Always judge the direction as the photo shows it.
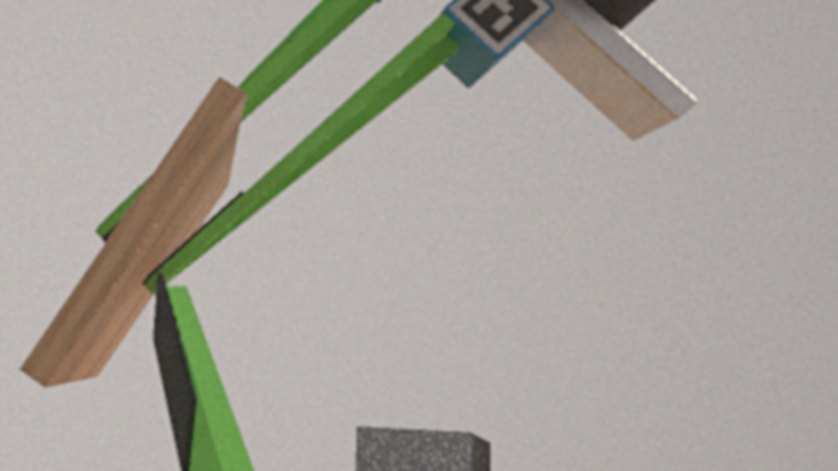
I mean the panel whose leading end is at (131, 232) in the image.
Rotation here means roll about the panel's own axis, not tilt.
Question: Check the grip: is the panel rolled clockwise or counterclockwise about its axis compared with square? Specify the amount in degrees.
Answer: 14 degrees counterclockwise
